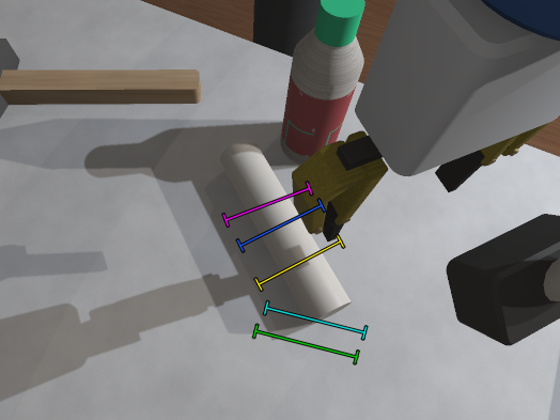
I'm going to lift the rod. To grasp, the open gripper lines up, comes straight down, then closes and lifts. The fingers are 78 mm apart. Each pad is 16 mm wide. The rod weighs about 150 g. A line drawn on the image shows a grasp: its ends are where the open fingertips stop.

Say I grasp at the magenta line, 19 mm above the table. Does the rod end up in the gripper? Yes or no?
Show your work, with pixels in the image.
Open fingertips: (225, 220) and (309, 188)
Way in: clear.
The fingers overlap it by 17 mm from their tips.
Width at the pads: 36 mm
Once gripped, the pads press on it about 5° from head-on.
Weight: about 150 g
Center of mass: (280, 226), 23 mm horizontally from the middle of where it's gripped
The pads can hold that.
Answer: Yes
